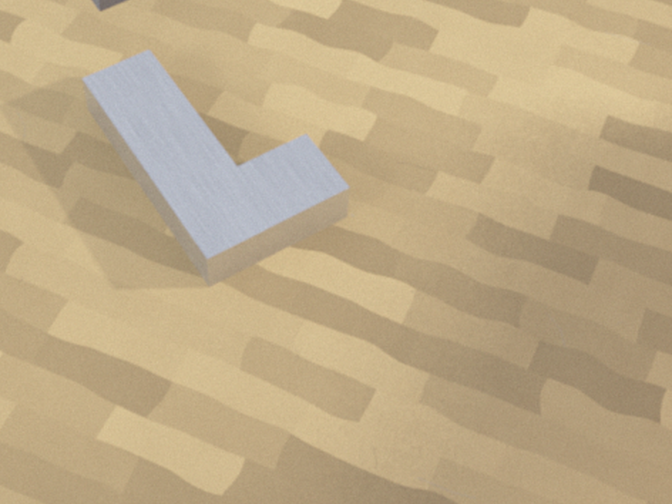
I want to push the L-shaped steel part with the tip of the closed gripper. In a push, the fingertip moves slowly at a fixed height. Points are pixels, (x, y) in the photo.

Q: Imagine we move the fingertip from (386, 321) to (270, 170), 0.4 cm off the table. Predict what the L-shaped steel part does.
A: It slides, and turns counterclockwise by about 15° (seen from above).
